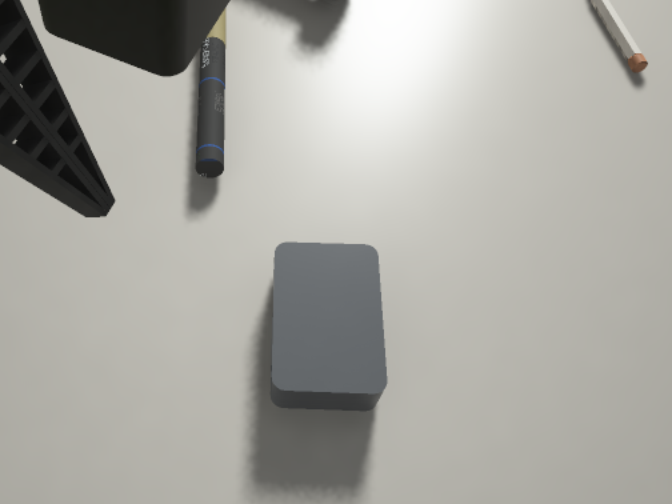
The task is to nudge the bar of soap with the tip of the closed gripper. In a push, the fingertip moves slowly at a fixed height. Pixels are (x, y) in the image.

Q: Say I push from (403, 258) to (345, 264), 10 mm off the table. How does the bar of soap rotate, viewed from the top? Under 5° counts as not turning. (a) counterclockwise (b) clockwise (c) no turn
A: a
